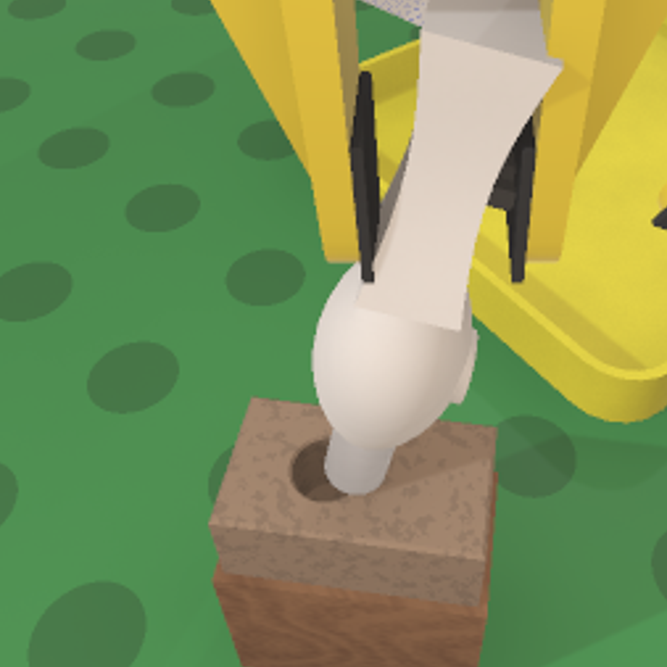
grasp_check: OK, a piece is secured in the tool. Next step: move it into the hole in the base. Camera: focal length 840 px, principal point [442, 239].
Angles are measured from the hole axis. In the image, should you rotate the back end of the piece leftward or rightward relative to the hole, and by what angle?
Leftward, 11°
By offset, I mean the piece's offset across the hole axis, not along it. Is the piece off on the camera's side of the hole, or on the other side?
the camera's side
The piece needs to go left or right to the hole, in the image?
Left
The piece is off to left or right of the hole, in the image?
Right
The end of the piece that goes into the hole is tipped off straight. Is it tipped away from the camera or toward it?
away
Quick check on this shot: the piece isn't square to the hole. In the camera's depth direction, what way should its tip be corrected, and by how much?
Toward the camera, 2°
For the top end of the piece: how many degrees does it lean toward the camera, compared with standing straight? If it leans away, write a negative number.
+2°
